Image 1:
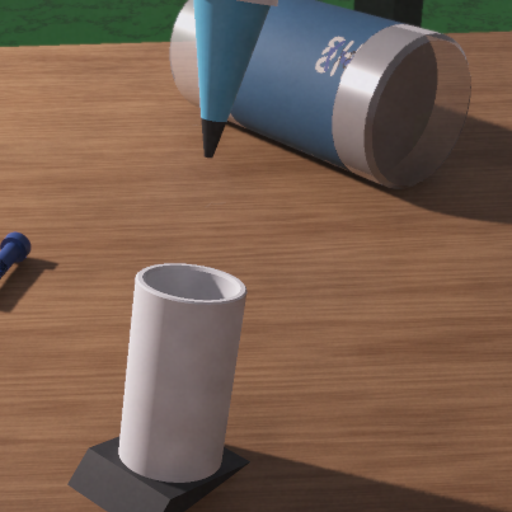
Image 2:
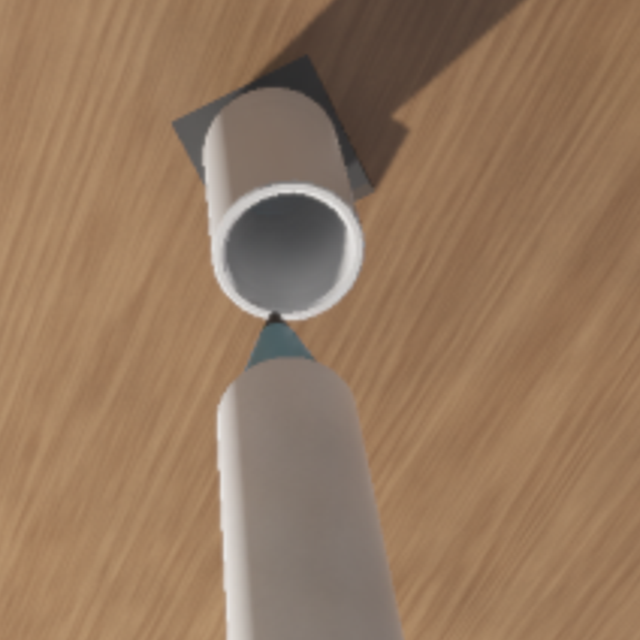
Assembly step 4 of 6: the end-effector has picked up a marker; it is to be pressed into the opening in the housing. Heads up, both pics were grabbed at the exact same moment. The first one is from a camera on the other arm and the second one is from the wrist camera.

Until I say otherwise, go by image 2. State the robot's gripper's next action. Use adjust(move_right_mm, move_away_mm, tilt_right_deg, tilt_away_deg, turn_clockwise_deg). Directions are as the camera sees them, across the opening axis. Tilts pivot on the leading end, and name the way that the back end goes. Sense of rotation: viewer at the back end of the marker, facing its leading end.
adjust(3.8, 2.7, 1, 2, 0)
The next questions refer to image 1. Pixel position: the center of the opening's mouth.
(191, 281)
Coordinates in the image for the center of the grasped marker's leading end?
(208, 157)
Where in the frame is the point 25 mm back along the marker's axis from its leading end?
(226, 34)
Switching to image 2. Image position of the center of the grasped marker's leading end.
(274, 317)
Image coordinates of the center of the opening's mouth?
(288, 253)
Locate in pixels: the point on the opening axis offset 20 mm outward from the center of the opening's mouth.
(298, 308)
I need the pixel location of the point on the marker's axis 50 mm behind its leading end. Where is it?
(296, 490)
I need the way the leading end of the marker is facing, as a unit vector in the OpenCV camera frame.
[0.01, -0.53, 0.85]
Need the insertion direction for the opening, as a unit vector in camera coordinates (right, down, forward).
[-0.01, -0.55, 0.83]
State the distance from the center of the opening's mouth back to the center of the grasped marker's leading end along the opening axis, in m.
0.027 m
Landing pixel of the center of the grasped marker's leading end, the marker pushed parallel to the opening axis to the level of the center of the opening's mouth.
(263, 242)
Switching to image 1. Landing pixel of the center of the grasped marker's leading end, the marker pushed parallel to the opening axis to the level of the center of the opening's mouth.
(193, 275)
